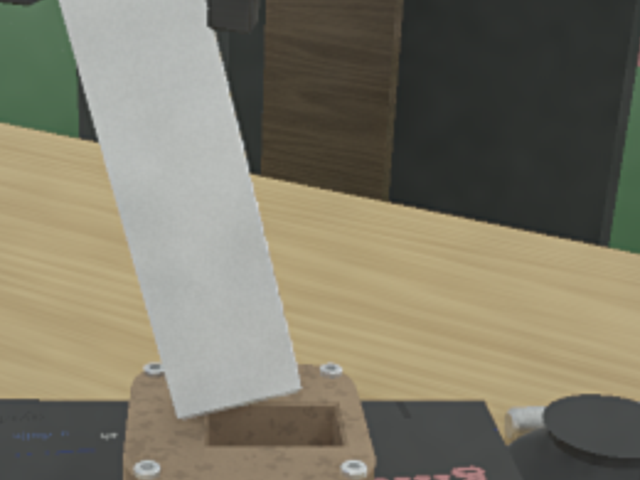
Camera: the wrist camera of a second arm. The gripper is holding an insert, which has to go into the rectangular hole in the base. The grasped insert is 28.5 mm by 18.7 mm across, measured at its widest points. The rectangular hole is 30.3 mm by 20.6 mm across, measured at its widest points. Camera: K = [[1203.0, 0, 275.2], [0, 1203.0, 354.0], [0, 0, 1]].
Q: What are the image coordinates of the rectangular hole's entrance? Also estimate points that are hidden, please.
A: [274, 423]
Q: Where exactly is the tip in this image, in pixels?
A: [239, 393]
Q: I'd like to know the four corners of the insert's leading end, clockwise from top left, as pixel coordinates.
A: [186, 395], [292, 369], [296, 392], [184, 419]
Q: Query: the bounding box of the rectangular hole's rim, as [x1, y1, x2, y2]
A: [207, 402, 344, 445]
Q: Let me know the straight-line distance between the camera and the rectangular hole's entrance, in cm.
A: 27.8 cm
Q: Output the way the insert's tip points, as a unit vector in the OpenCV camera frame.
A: [0.23, 0.92, 0.31]
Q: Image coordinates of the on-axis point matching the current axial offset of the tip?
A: [274, 402]
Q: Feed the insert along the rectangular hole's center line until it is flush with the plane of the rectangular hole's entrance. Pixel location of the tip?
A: [239, 414]
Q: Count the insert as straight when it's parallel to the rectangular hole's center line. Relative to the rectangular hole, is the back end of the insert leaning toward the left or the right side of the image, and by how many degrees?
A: Toward the left side, 15 degrees
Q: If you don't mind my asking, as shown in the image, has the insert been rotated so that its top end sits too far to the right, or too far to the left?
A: Its top end sits 15° too far to the left.
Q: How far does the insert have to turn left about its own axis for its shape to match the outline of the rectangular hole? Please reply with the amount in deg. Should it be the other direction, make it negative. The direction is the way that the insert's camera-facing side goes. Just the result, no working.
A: 0
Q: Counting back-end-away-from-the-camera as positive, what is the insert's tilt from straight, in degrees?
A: 6 degrees
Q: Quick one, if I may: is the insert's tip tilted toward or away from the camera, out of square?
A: Toward
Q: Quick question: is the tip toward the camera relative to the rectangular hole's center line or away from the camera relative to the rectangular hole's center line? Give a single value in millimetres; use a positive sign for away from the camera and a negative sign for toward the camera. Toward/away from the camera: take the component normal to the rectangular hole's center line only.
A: 4
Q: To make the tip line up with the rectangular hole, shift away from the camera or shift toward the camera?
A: Toward
